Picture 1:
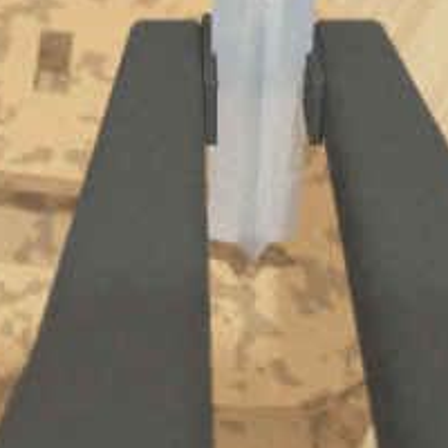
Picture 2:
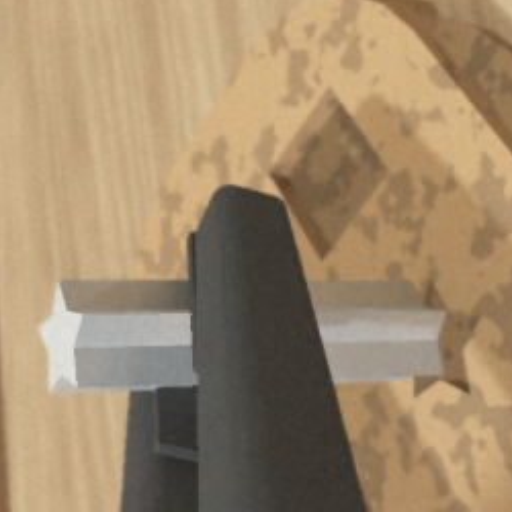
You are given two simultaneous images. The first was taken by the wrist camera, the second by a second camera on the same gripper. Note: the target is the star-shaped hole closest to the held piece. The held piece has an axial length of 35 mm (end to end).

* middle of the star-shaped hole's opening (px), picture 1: [245, 244]
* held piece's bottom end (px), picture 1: [252, 227]
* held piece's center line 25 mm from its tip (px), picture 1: [260, 44]
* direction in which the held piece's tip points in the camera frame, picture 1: [0.00, 0.73, 0.68]
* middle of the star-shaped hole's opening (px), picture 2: [436, 342]
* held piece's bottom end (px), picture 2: [418, 333]
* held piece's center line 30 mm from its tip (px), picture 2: [116, 339]
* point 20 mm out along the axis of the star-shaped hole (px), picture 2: [268, 332]
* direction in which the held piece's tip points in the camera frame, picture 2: [0.90, 0.11, 0.43]
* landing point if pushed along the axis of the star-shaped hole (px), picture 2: [434, 334]
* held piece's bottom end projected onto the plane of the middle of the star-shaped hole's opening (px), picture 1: [248, 239]
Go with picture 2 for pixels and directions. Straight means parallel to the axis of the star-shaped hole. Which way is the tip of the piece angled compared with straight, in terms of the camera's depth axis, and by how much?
Toward the camera, 9°
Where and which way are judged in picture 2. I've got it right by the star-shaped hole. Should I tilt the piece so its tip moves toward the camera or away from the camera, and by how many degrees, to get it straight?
Tip away from the camera, 9°
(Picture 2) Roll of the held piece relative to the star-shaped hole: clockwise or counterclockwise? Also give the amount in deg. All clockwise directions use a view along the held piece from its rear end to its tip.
counterclockwise, 1°
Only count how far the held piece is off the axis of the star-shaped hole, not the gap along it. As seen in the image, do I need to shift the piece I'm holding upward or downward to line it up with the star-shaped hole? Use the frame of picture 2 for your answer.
downward
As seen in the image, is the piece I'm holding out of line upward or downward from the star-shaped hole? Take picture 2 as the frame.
upward
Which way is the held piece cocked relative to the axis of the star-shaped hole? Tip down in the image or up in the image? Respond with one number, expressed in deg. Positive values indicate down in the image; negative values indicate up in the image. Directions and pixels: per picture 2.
-4
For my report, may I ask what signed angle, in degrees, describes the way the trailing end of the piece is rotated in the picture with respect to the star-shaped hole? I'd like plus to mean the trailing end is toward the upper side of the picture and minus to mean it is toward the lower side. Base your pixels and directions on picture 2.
-4°
